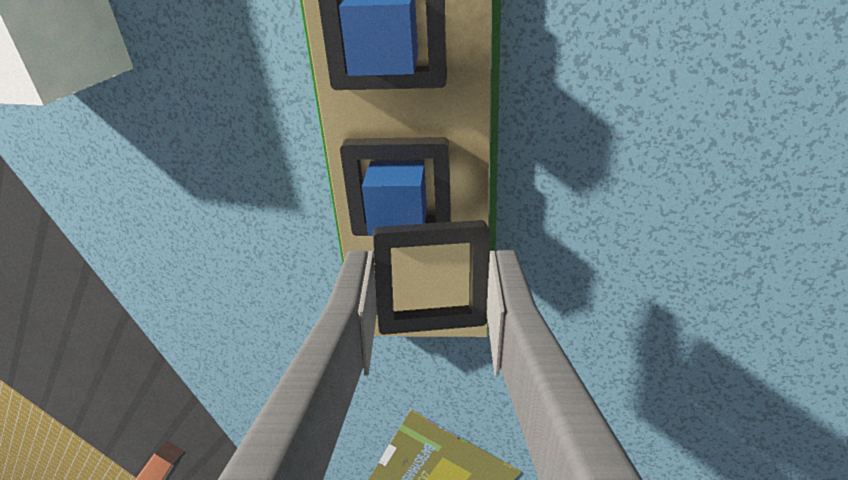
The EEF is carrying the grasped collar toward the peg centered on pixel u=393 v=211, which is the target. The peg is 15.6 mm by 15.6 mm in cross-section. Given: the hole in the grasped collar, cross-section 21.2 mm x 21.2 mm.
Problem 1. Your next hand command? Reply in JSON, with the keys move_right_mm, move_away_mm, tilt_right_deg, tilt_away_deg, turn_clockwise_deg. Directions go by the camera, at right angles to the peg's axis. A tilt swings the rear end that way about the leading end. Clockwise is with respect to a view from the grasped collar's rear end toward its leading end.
{"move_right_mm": -12.4, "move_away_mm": -12.0, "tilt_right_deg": -10, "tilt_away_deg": 12, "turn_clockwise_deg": -2}

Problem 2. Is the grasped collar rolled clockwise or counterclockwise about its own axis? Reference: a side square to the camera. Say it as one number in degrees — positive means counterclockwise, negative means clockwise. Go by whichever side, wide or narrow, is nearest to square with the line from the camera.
-14
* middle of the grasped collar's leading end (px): (430, 273)
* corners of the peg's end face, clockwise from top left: (361, 186), (420, 185), (423, 235), (368, 235)
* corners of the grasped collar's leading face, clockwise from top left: (372, 226), (486, 219), (483, 316), (377, 325)
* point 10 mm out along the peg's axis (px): (389, 231)
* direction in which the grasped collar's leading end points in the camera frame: [-0.14, -0.40, 0.91]
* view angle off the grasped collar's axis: 28 degrees
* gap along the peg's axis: 9.6 mm
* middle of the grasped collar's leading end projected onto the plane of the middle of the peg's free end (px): (432, 253)
